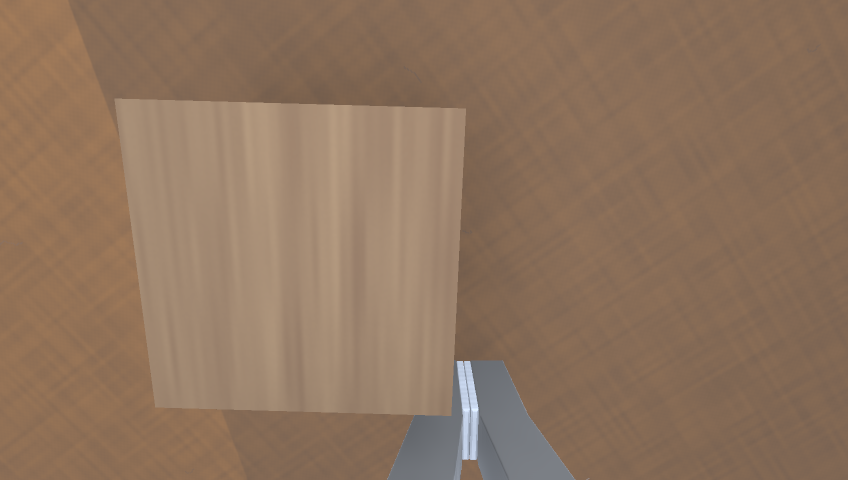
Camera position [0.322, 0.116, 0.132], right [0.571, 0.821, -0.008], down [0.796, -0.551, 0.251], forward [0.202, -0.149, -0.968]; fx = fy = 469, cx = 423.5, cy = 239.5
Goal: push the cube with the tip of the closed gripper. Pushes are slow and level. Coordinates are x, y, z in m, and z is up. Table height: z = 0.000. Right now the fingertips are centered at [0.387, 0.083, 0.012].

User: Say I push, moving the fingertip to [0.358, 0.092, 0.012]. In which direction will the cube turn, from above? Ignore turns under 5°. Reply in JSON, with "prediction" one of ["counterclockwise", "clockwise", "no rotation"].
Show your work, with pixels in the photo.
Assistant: The push goes from [462, 382] to [431, 284].
In the photo, it goes mostly up.
The center of mass is at [329, 232]. Projected to the push's height, it's at [341, 219].
The push's line passes right of the center of mass.
Pushing up, right of the center of mass, turns it counterclockwise.
Answer: {"prediction": "counterclockwise"}
